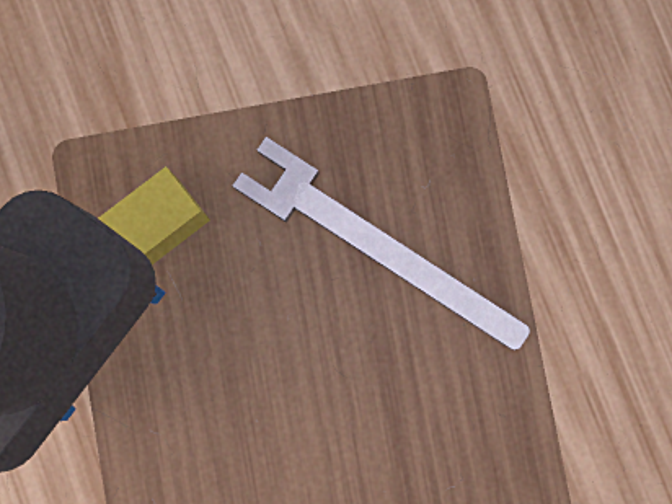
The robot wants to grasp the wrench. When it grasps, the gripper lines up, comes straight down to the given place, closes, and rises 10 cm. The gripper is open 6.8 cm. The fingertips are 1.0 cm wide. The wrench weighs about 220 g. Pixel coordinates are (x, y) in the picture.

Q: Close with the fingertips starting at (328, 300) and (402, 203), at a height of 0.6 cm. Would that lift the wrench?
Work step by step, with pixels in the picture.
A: Way in: clear.
The fingers overlap it by 0.3 cm from their tips.
Width at the pads: 1.5 cm
Once gripped, the pads press on it head-on.
Weight: about 220 g
Center of mass: (373, 243), 0.1 cm horizontally from the middle of where it's gripped
The pads can hold that.
Answer: Yes.
